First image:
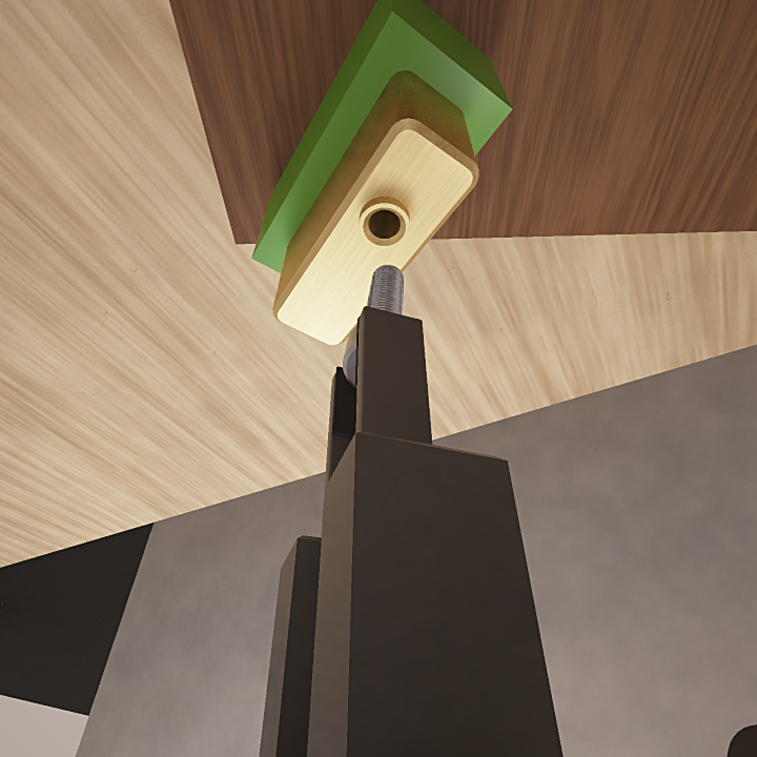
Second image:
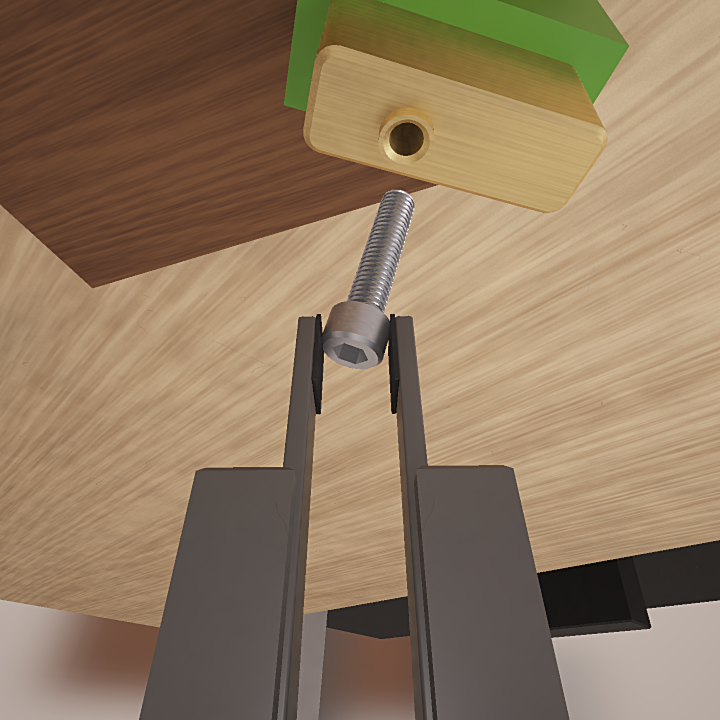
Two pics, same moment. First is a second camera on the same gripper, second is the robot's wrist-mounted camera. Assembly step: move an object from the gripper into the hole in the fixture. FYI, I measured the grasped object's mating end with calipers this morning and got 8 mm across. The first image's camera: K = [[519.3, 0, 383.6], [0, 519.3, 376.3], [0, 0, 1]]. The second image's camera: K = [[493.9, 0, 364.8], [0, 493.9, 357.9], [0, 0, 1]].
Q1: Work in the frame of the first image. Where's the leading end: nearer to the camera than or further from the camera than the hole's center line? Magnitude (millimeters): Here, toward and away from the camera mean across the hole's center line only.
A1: 2 mm nearer
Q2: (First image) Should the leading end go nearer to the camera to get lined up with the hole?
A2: no
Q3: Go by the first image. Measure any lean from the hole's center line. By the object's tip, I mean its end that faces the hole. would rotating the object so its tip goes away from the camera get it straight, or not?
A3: no
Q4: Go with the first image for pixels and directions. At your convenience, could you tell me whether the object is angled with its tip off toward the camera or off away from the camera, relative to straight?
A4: Away
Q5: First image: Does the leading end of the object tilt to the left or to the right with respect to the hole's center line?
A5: right
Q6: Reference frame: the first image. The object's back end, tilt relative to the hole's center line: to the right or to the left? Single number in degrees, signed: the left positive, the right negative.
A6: +3
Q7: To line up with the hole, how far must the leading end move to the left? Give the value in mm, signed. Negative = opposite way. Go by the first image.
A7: +1
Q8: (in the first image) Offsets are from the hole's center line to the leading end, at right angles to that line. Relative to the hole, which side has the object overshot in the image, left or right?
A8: Right
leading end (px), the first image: (388, 279)
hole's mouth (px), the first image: (384, 227)
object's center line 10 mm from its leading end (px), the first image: (385, 295)
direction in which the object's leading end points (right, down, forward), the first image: [0.05, -0.54, 0.84]
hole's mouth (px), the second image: (406, 142)
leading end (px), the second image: (398, 202)
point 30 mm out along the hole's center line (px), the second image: (406, 211)
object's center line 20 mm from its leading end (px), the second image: (377, 267)
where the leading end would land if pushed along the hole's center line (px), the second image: (399, 141)
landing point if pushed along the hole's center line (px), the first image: (387, 221)
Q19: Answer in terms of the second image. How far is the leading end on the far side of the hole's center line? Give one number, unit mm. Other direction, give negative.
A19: 0
